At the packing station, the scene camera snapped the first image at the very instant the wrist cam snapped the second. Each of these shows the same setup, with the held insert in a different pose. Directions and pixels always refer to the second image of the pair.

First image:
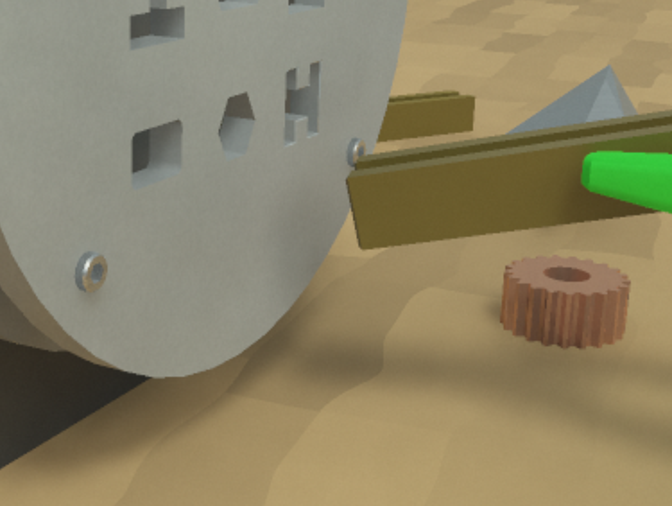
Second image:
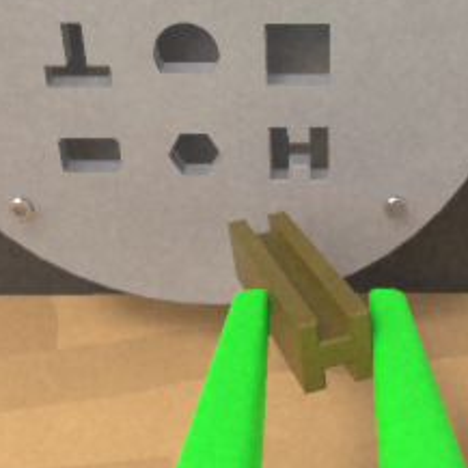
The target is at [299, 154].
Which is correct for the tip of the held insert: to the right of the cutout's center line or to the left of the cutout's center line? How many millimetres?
left, 6.8 mm

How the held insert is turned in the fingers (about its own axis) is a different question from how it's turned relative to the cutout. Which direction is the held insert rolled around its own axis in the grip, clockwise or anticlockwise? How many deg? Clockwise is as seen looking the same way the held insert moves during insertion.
anticlockwise, 7°

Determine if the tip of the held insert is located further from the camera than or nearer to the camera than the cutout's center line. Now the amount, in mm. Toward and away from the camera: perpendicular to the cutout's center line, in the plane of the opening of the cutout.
further, 12.8 mm

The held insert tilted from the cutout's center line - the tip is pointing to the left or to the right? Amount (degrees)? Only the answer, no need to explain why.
left, 14°

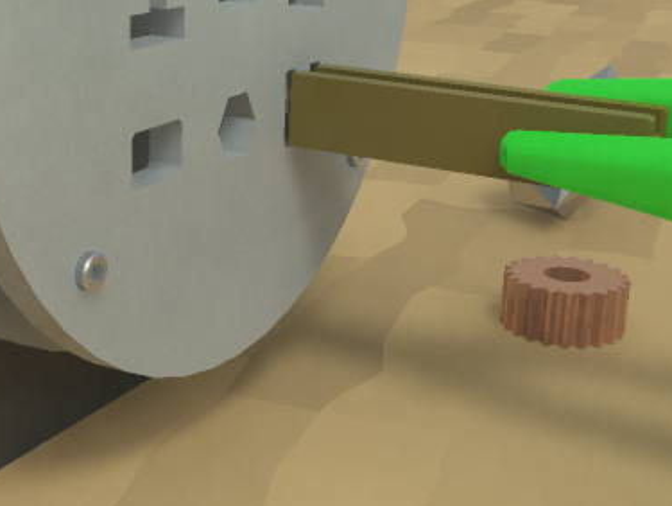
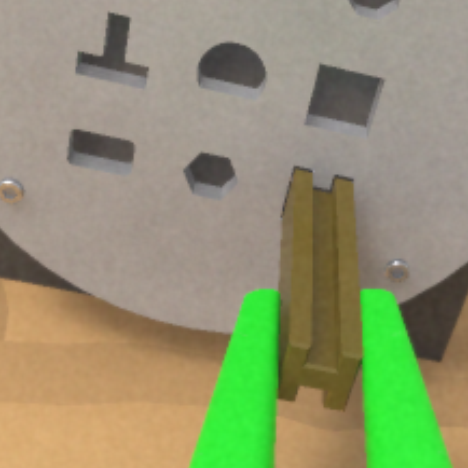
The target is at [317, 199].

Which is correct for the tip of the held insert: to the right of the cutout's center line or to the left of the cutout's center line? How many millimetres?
0.0 mm

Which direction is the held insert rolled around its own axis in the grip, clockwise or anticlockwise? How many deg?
clockwise, 14°

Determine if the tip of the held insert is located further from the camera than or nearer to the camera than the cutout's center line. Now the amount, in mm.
0.0 mm

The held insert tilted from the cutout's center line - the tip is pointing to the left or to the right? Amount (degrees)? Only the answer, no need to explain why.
0°

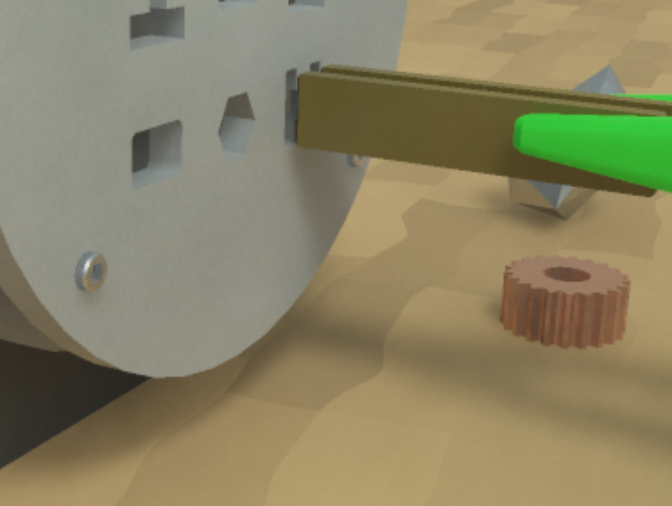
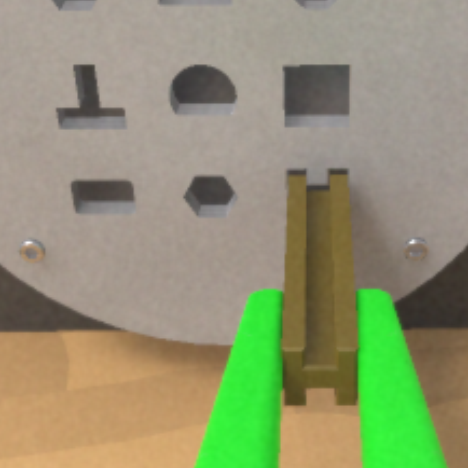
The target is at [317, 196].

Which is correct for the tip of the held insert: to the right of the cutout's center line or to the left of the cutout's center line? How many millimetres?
right, 0.1 mm

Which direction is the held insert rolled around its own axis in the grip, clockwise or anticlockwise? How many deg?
0°

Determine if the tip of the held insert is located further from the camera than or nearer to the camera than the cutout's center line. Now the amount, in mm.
0.0 mm

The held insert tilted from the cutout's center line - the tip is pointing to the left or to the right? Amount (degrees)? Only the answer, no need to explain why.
0°
